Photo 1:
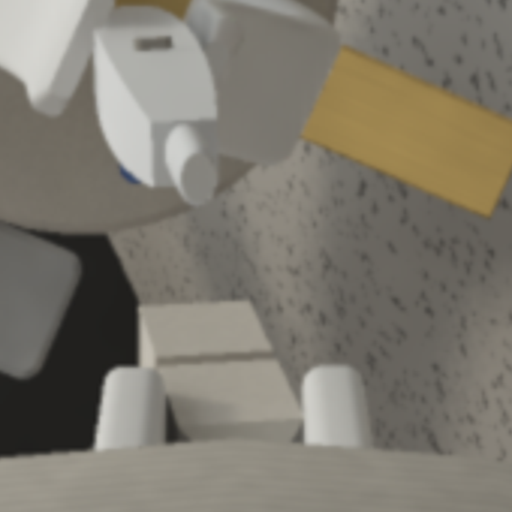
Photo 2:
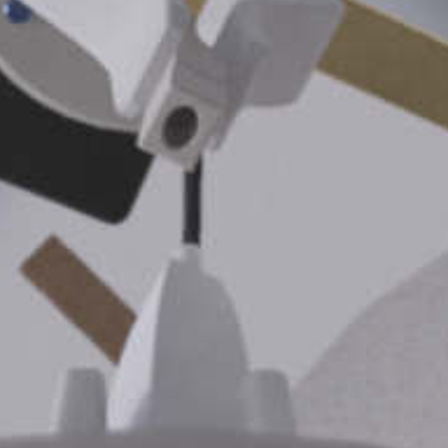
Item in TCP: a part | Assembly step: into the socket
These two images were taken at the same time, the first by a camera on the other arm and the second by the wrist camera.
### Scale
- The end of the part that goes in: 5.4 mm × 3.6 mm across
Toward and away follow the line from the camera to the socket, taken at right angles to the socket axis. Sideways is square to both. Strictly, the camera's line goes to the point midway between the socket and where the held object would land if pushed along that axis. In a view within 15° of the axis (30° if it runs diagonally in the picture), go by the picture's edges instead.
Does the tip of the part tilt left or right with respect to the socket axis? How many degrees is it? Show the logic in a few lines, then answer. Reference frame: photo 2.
Tip at (184, 262)
30 mm back along its center line: (179, 368)
If it were straight, that would be at (170, 378)
The difference has a component of 7.2 px right
At about 10.54 px/mm, that's 7.2 / 10.54 = 0.7 mm
Its rear end leans asin(0.7 / 30) = 1° that way, so its tip points left
So: left, 1°
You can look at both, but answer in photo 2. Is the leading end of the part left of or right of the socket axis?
right
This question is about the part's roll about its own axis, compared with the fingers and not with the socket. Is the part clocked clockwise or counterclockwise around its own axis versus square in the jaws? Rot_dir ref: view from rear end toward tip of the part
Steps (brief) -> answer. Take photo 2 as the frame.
Across its tip, its midline runs from (172, 256) to (196, 268)
Square in the fingers, that would run from (171, 262) to (197, 262)
So it's rolled about 27° clockwise
So: clockwise
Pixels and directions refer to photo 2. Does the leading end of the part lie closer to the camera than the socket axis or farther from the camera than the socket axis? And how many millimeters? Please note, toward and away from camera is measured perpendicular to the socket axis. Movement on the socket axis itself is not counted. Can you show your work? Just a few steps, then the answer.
Tip at (184, 262), socket at (180, 127)
Gap along the axis ≈ 30.5 mm
Pushed straight in, it lands at (194, 175)
Its miss has a component of 45.6 px farther from the camera
Scale that way ≈ 7.4 px/mm
Offset = 45.6 / 7.4 = 6.2 mm
So: farther, 6.2 mm
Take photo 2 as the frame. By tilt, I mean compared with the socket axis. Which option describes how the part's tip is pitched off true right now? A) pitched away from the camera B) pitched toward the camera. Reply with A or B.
A
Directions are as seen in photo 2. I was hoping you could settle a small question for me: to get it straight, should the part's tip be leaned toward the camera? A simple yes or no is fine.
Yes
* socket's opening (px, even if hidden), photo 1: (194, 364)
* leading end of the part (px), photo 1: (198, 178)
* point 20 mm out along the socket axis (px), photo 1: (161, 275)
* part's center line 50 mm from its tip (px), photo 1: (140, 68)
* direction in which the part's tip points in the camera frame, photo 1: [0.16, 0.20, -0.97]
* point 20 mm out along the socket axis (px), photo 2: (172, 177)
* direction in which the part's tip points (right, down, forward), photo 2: [-0.01, -0.26, 0.97]
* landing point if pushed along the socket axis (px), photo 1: (255, 296)
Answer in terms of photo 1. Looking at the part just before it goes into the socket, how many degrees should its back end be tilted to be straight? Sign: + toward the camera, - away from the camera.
+2°
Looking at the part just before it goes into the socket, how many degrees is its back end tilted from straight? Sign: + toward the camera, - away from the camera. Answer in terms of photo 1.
-2°
